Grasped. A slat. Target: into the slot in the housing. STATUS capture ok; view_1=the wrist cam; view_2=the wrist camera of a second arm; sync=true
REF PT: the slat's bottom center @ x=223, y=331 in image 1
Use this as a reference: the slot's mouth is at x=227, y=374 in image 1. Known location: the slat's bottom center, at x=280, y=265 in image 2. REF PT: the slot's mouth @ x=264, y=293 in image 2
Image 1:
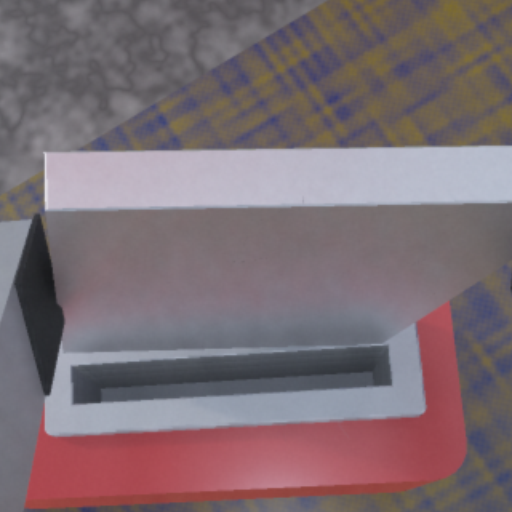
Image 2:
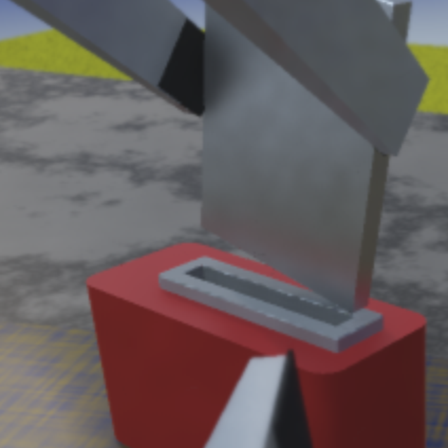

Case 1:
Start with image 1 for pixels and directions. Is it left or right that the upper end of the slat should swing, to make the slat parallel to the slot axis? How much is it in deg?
11 degrees left
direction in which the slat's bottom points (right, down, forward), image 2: [-0.12, 0.76, 0.63]
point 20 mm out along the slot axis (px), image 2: x=258, y=219

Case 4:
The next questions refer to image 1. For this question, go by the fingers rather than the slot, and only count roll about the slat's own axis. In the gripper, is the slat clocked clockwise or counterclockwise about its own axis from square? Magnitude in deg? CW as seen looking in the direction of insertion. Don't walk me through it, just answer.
0 degrees
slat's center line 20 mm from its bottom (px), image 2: x=286, y=195

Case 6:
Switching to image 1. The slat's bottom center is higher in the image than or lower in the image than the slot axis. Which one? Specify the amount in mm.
7 mm higher

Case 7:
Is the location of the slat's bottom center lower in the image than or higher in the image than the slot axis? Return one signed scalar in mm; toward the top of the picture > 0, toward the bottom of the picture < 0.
7
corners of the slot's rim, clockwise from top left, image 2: x=183, y=272, x=202, y=265, x=355, y=316, x=335, y=325
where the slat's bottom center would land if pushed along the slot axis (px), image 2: x=282, y=285
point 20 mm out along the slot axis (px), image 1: x=221, y=354
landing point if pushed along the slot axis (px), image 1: x=224, y=337
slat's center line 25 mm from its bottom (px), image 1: x=246, y=296
